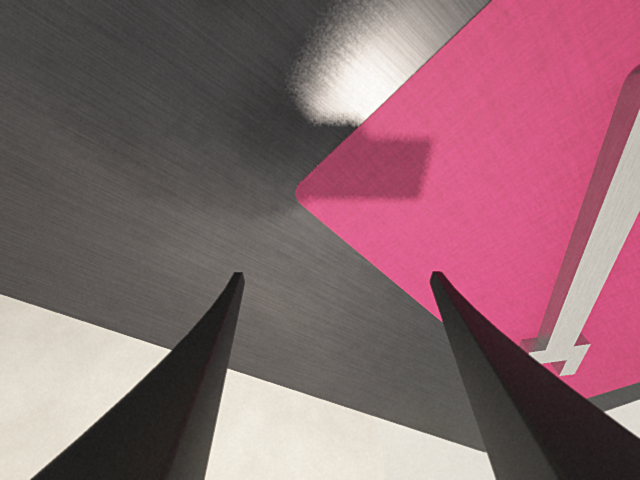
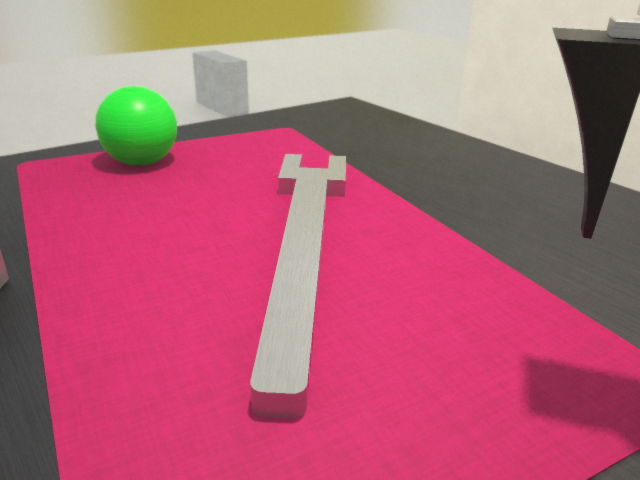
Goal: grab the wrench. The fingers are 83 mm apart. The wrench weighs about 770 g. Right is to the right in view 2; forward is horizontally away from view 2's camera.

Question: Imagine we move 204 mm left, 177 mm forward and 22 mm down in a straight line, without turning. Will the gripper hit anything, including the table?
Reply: No.
